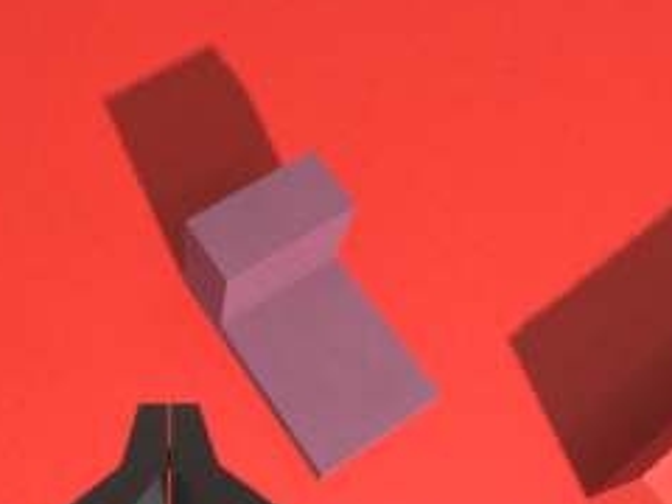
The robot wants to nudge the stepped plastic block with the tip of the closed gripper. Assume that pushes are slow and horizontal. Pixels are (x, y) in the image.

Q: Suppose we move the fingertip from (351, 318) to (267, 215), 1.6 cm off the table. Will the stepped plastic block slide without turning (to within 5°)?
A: No
